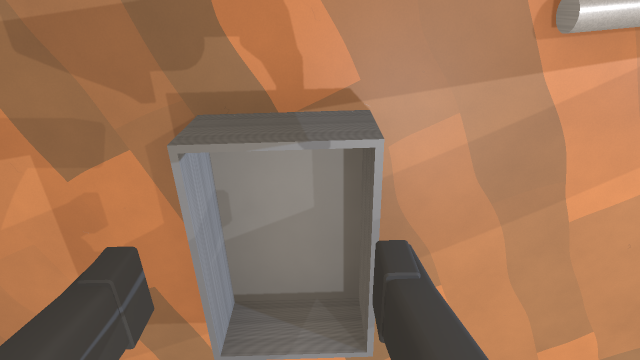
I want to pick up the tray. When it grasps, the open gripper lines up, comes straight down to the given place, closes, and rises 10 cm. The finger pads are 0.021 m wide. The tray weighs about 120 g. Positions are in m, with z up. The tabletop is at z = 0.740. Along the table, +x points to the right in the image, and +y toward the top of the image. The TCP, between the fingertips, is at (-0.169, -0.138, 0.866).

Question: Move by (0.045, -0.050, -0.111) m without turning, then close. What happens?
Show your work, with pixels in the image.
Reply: Open fingertips: (309, 218) and (414, 216)
Their height above the table: 0.014 m
Way in: clear.
The fingers overlap it by 0.036 m from their tips.
Width at the pads: 0.003 m
Once gripped, the pads press on it head-on.
Weight: about 120 g
Center of mass: (289, 234), 0.048 m horizontally from the middle of where it's gripped
The pads can hold that.
Answer: It's held firmly, and lifts cleanly.
